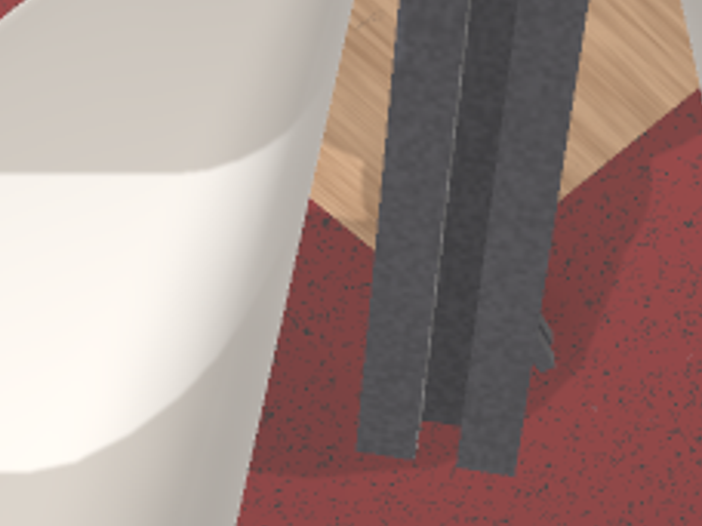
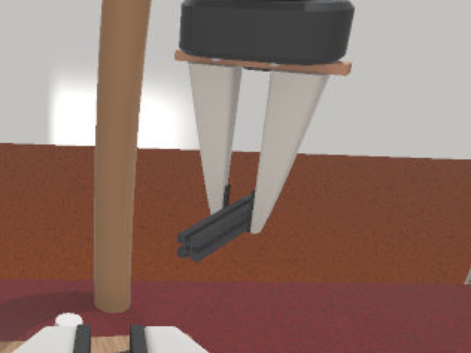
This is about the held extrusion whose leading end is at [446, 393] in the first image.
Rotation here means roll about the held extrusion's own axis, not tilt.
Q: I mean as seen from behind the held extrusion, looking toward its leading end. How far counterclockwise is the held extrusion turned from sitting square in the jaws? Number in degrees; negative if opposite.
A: -4.5

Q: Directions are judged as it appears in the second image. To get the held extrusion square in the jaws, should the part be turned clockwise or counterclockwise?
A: clockwise
